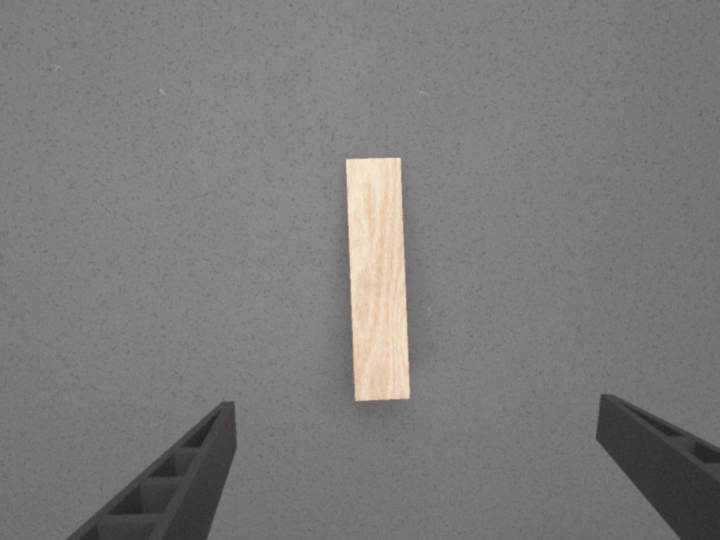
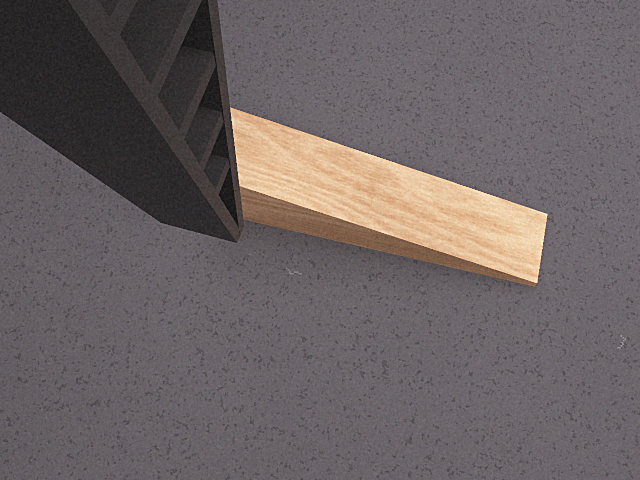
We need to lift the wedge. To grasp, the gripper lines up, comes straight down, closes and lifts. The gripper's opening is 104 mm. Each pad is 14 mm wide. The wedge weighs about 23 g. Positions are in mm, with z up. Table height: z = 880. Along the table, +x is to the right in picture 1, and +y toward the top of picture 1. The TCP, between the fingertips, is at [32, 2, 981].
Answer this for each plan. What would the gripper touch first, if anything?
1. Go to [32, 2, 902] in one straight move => Nothing
